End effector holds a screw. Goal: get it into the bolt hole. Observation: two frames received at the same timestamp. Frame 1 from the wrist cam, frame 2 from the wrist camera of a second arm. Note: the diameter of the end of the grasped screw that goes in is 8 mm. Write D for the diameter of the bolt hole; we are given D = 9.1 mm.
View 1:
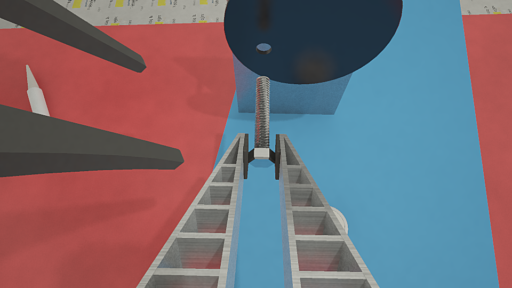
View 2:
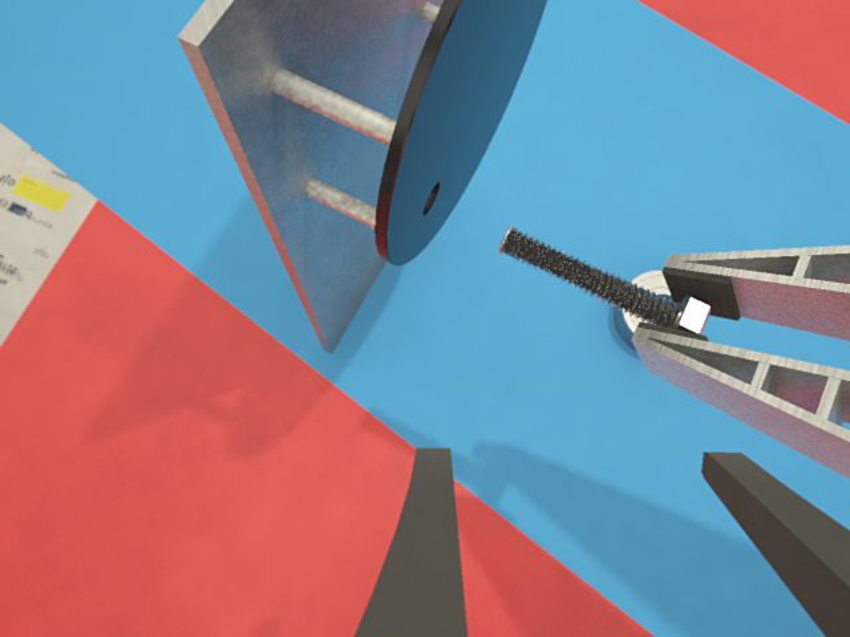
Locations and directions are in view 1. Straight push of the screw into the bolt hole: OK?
No. Shift the screw 2.5 mm to the near side. Then slide it straight in.
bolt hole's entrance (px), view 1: [263, 49]
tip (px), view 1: [263, 80]
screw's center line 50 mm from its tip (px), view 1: [261, 162]
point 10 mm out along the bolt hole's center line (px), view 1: [263, 62]
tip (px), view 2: [504, 238]
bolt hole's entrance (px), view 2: [431, 199]
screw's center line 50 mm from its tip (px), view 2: [695, 328]
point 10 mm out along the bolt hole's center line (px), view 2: [467, 216]
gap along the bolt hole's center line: 20.4 mm
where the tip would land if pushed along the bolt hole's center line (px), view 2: [431, 204]
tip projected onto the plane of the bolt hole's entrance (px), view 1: [263, 52]
